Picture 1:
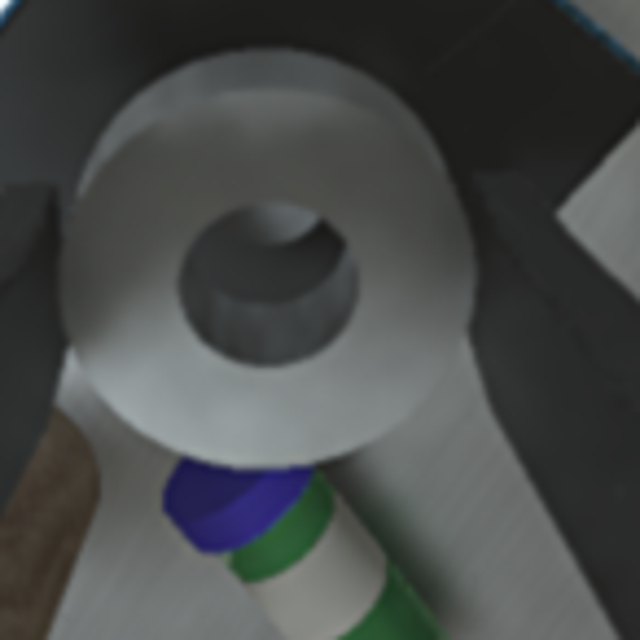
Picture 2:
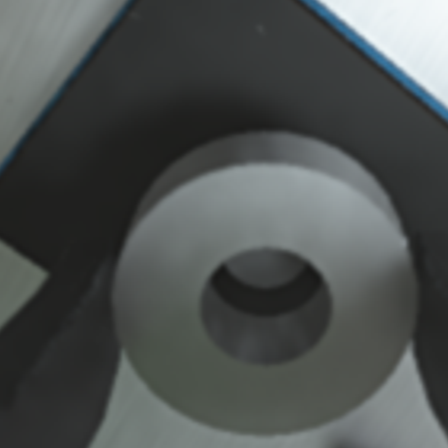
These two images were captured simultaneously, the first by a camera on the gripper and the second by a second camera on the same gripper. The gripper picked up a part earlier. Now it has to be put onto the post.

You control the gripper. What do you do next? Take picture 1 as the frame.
It's lined up and straight, so push it straight on.
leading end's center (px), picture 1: x=266, y=230
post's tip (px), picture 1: x=266, y=188
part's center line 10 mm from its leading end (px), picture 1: x=268, y=265
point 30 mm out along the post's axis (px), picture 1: x=268, y=296
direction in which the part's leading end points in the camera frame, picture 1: [-0.07, -0.30, 0.95]
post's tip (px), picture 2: x=265, y=246
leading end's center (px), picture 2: x=266, y=263
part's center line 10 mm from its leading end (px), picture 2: x=266, y=290
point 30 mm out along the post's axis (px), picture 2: x=267, y=325
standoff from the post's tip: 10.2 mm
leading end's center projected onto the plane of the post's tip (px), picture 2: x=266, y=240
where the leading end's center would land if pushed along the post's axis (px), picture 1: x=266, y=198
